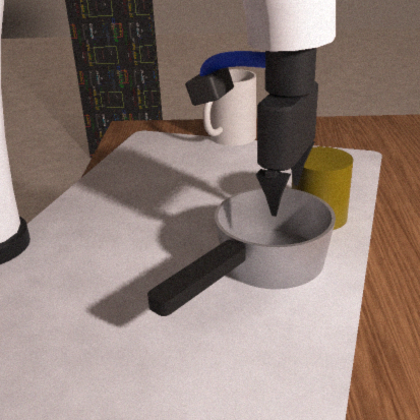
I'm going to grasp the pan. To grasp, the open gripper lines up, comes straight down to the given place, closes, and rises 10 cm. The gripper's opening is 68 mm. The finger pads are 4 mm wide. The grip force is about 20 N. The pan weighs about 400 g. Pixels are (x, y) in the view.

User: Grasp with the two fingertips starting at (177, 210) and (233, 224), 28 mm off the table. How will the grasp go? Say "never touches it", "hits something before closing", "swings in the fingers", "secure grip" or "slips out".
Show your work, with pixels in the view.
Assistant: Way in: clear.
The fingers overlap it by 24 mm from their tips.
Width at the pads: 6 mm
Once gripped, the pads press on it about 5° from head-on.
Weight: about 400 g
Center of mass: (269, 245), 55 mm horizontally from the middle of where it's gripped
The pads can hold that.
Answer: secure grip
